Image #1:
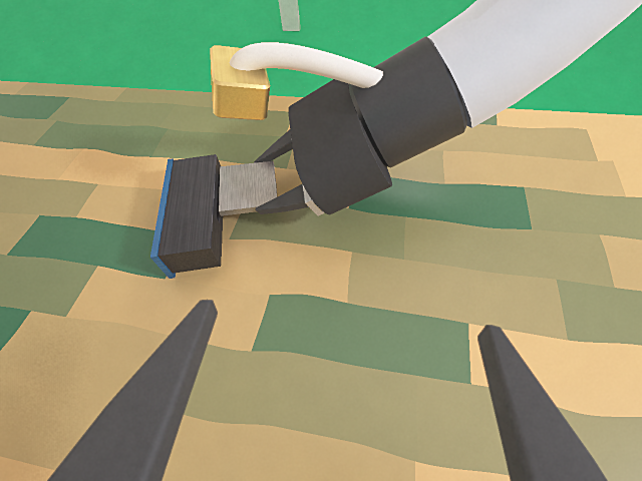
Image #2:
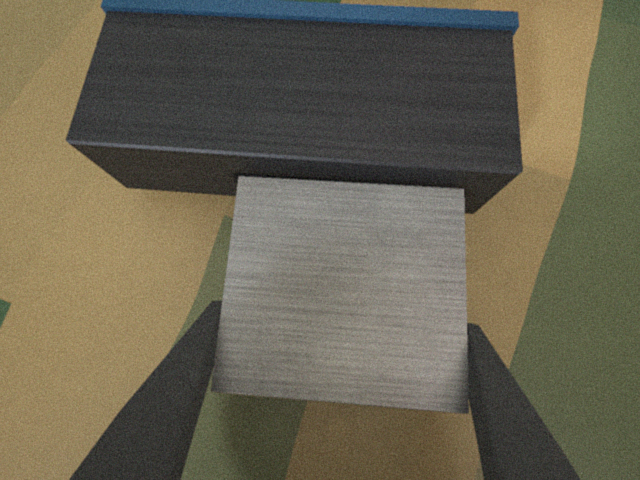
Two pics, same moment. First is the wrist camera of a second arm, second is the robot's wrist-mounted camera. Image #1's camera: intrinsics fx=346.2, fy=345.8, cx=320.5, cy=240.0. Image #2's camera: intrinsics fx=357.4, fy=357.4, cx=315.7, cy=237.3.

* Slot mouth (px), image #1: (219, 196)
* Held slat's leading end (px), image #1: (220, 190)
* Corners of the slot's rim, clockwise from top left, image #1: (219, 172), (221, 177), (219, 223), (216, 217)
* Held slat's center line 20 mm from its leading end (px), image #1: (243, 187)
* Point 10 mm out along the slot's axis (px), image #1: (230, 194)
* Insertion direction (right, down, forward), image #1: [-0.99, 0.14, -0.02]
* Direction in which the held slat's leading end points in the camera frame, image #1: [-0.99, 0.13, -0.08]
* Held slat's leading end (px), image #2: (348, 186)
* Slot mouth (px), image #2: (339, 186)
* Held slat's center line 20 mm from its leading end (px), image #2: (344, 268)
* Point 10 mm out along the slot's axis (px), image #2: (336, 223)
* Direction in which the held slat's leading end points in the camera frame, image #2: [0.07, -0.97, 0.23]
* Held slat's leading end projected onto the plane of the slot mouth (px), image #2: (349, 179)
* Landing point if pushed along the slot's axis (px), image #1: (217, 190)
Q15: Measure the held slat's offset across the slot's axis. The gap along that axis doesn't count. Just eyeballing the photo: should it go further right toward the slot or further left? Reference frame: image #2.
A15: It should go further left.
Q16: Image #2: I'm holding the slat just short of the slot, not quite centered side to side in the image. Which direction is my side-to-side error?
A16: Rightward.
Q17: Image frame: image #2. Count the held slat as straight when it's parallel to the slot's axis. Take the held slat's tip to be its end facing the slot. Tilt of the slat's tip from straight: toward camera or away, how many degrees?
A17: Toward, 3°
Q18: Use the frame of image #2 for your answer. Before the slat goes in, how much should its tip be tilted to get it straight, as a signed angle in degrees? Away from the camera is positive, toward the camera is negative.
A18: +3°
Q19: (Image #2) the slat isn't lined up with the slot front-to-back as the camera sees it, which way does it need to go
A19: back, away from the camera
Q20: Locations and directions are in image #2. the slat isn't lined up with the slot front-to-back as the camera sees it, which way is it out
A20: forward, toward the camera
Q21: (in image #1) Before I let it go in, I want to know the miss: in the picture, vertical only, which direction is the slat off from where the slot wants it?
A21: Up
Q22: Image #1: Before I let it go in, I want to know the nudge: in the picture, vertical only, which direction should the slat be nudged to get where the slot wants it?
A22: Down
